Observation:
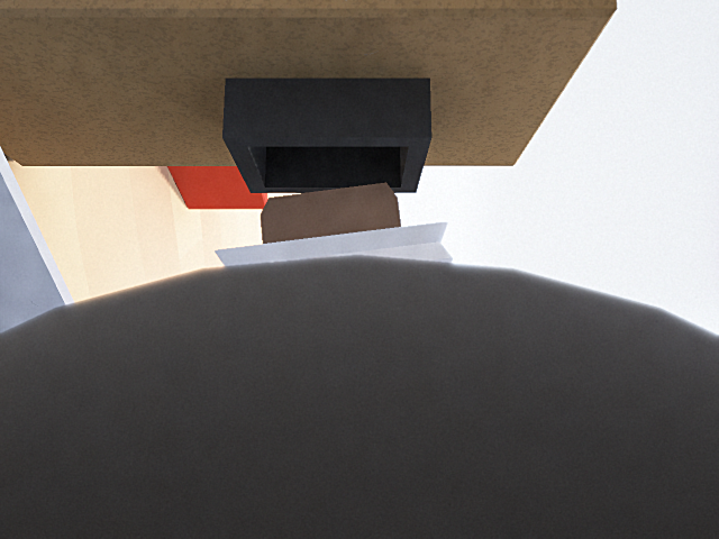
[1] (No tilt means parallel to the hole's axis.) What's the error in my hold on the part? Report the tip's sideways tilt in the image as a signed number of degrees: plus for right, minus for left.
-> -6°

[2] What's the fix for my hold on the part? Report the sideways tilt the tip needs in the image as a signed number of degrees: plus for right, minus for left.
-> 6°

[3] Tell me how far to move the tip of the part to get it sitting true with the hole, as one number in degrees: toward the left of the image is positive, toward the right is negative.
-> -6°

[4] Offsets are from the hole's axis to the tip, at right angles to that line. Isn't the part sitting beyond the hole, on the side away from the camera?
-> Yes

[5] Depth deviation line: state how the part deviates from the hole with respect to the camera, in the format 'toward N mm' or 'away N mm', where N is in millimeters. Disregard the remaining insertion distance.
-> away 3.2 mm

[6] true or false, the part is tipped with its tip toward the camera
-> true
